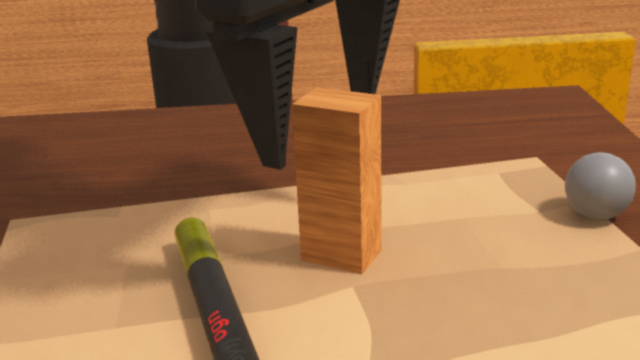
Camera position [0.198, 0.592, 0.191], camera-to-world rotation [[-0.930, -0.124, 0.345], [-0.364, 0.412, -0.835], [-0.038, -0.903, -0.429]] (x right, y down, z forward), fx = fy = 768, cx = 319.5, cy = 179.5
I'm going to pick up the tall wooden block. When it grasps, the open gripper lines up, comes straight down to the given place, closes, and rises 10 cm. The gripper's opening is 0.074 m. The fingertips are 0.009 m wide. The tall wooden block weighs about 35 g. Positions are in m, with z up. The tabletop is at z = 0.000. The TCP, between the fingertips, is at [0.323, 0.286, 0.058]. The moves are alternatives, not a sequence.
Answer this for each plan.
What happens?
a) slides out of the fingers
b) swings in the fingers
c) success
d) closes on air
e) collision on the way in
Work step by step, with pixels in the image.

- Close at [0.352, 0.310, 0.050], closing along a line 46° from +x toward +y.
Open fingertips: [163, 179] and [317, 146]
Their height above the table: 0.050 m
Way in: a finger hits the tall wooden block at [314, 88].
Answer: e

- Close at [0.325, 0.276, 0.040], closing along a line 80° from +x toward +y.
Open fingertips: [284, 191] and [362, 134]
Their height above the table: 0.040 m
Way in: clear.
The fingers overlap it by 0.039 m from their tips.
Width at the pads: 0.025 m
Once gripped, the pads press on it about 10° from head-on.
Weight: about 35 g
Center of mass: [339, 181], 0.015 m horizontally from the middle of where it's gripped
The pads can hold that.
Answer: c

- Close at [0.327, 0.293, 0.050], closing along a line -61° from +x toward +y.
Open fingertips: [300, 126] and [319, 189]
Their height above the table: 0.050 m
Way in: clear.
The fingers overlap it by 0.029 m from their tips.
They meet a corner or a slope.
That's too steep for friction to hold.
Answer: a
